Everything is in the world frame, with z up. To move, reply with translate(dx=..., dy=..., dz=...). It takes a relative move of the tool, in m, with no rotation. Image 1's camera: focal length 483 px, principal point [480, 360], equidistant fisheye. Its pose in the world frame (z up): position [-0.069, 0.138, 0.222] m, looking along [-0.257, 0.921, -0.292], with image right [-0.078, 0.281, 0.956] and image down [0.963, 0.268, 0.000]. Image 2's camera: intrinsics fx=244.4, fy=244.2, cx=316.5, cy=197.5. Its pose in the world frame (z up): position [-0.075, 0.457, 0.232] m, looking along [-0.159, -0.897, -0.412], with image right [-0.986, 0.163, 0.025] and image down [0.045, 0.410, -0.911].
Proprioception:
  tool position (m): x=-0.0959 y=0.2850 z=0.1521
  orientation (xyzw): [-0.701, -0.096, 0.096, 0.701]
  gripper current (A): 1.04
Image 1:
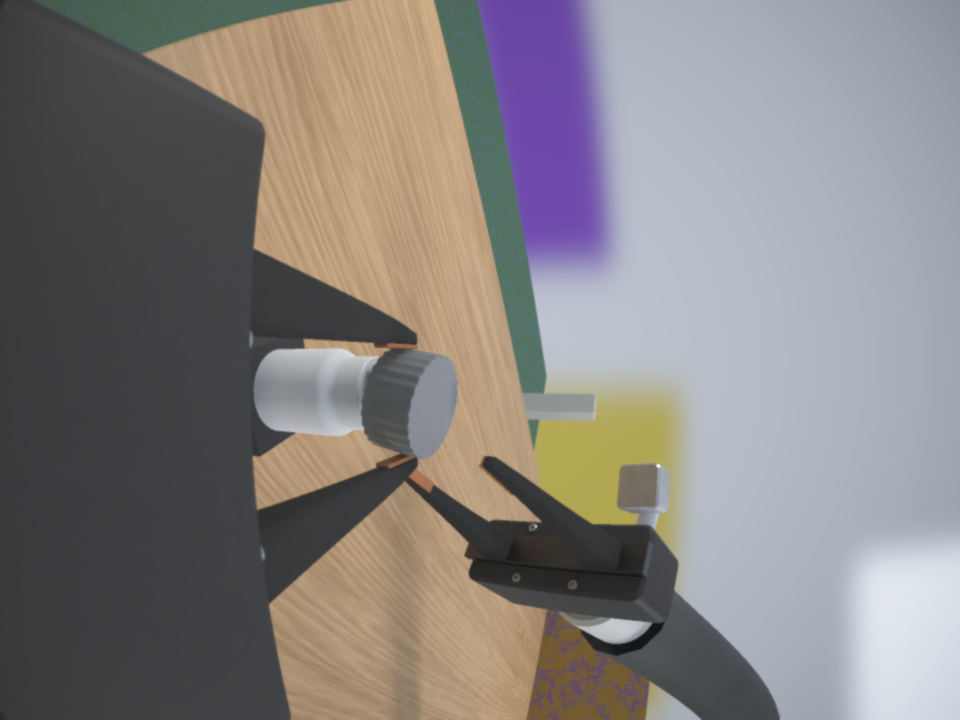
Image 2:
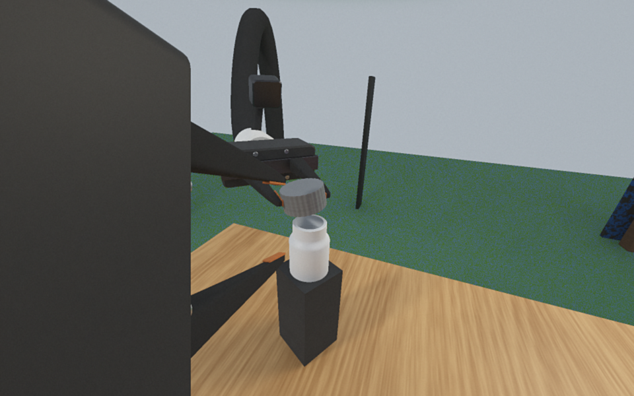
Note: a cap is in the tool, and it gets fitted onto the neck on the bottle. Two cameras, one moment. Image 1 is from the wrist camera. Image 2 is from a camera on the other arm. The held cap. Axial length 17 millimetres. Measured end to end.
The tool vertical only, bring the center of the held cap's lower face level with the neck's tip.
translate(dx=0.0000, dy=0.0000, dz=-0.0101)
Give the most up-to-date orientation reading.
[-0.701, -0.096, 0.096, 0.701]
